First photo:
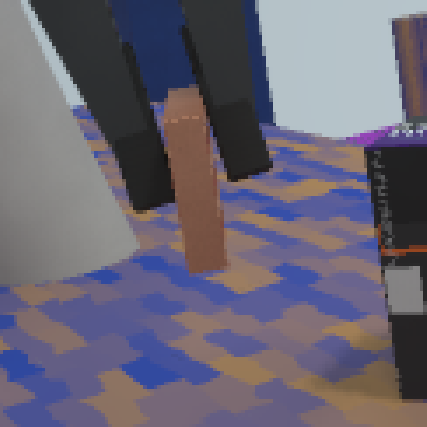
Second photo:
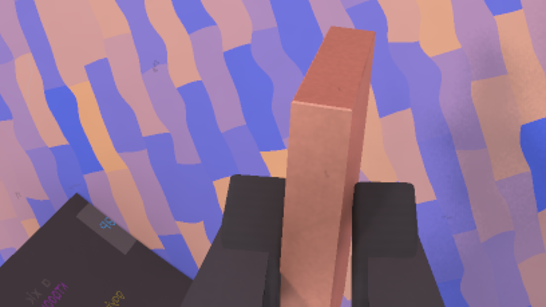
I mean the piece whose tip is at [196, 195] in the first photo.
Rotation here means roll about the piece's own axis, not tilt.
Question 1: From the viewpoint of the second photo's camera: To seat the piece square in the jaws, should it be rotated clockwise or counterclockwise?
counterclockwise
